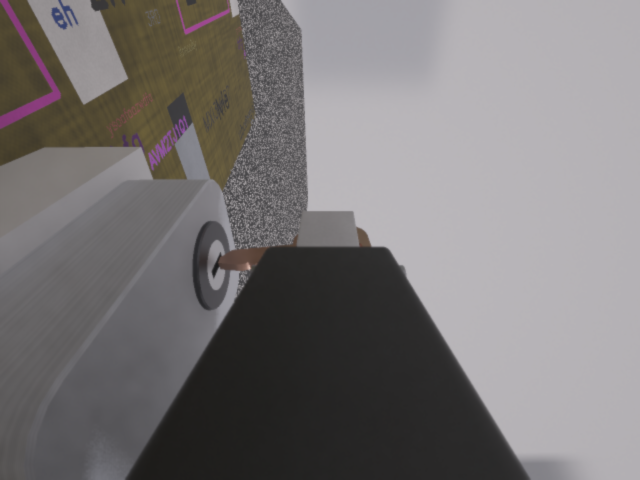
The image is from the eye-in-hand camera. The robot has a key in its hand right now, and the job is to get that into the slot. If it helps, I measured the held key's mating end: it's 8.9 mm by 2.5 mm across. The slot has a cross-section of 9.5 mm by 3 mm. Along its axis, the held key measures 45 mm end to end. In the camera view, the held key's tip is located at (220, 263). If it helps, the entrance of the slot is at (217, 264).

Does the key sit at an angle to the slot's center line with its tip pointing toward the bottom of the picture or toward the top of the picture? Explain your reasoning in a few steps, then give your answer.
Tip at (220, 263)
10 mm back along its center line: (254, 260)
If it were straight, that would be at (254, 262)
The difference has a component of 2.8 px toward the top of the picture
At about 3.39 px/mm, that's 2.8 / 3.39 = 0.8 mm
Its rear end leans asin(0.8 / 10) = 5° that way, so its tip points toward the bottom of the picture
Final answer: Down
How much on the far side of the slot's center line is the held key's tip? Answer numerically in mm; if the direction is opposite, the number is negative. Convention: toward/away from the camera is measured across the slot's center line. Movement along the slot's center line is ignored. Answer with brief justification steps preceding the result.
Tip at (220, 263), slot at (217, 264)
Gap along the axis ≈ 1.5 mm
Pushed straight in, it lands at (215, 263)
Its miss has a component of 1.9 px nearer to the camera
Scale that way ≈ 1.23 px/mm
Offset = 1.9 / 1.23 = 1.5 mm
Final answer: -1.5
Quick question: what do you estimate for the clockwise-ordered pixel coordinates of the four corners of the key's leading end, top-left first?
(220, 257), (222, 263), (220, 269), (218, 262)
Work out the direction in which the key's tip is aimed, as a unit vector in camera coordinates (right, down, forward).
[-1.00, 0.09, -0.03]
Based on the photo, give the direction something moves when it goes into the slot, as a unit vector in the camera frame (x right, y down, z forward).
[-1.00, 0.01, -0.01]
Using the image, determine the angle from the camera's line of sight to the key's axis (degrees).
72
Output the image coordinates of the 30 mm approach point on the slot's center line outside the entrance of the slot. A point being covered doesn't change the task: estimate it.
(317, 263)
